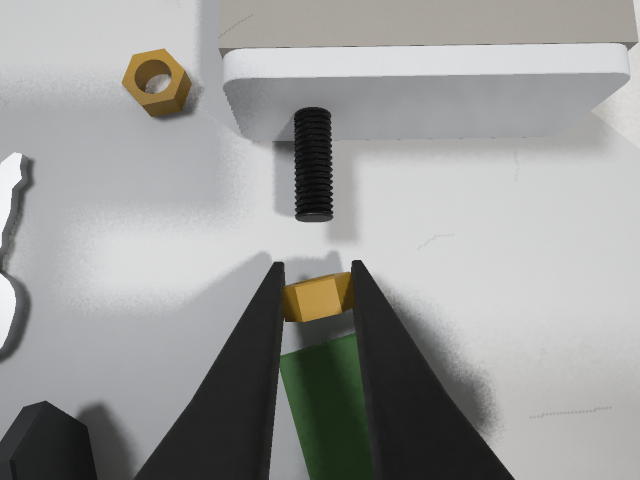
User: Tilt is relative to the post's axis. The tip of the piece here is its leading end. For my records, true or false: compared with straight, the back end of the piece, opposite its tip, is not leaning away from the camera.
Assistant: False
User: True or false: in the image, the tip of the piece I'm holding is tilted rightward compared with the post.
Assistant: False
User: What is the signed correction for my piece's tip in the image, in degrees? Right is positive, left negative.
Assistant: 12°
